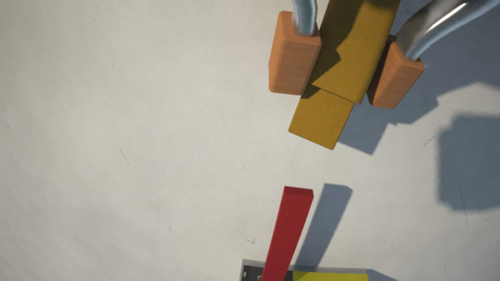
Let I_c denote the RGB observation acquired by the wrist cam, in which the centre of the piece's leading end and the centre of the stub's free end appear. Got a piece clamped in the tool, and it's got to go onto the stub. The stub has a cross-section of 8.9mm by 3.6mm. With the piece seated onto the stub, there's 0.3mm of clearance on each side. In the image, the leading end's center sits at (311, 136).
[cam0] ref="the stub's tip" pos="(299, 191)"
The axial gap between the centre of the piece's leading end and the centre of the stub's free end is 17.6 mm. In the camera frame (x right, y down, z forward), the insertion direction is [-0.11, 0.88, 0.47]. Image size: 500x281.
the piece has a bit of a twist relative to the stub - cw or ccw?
cw
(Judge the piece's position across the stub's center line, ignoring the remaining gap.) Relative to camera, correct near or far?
Near
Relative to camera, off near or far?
Far
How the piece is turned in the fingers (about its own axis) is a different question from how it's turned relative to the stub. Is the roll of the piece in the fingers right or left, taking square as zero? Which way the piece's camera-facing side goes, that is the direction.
left
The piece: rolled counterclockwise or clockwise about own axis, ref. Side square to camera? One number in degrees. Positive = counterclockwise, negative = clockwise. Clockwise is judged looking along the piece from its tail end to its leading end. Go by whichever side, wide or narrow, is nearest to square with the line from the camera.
3
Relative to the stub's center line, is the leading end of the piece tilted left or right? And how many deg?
left, 9 degrees
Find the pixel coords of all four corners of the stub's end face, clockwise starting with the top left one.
(284, 185), (312, 189), (313, 196), (284, 193)
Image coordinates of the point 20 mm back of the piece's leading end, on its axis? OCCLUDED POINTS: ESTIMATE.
(339, 67)
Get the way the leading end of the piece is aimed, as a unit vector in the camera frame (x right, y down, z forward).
[-0.28, 0.84, 0.46]
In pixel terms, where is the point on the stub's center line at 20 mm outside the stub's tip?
(314, 131)
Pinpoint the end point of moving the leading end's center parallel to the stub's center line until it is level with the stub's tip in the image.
(298, 187)
